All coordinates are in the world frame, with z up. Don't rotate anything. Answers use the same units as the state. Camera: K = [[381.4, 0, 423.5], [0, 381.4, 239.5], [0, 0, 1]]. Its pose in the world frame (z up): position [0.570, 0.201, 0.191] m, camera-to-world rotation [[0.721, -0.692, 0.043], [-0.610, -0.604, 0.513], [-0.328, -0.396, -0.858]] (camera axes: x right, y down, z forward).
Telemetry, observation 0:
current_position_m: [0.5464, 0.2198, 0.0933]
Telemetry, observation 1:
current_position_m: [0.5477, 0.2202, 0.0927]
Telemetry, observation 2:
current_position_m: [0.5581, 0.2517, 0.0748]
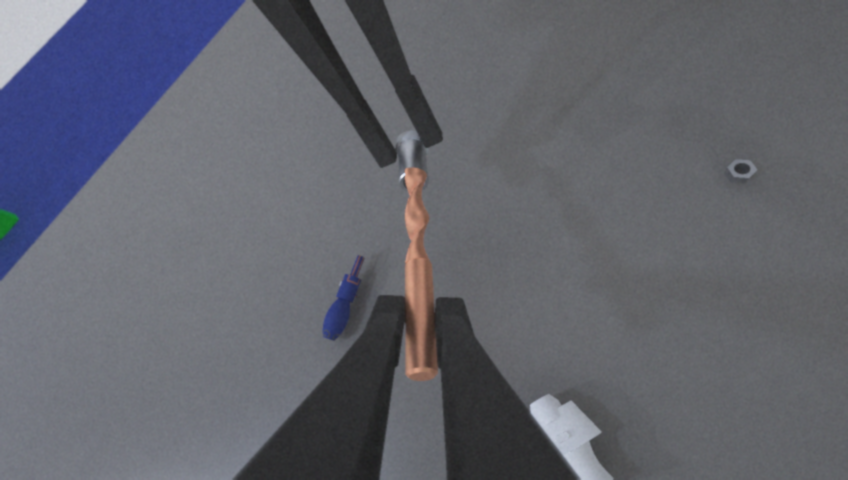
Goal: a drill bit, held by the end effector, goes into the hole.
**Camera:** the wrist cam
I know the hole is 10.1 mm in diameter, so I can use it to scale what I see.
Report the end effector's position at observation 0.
[0.5464, 0.2198, 0.0933]
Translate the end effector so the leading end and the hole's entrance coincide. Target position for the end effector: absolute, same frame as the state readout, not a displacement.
[0.5553, 0.2546, 0.0666]
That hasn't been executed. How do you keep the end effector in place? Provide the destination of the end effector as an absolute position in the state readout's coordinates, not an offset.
[0.5581, 0.2517, 0.0748]
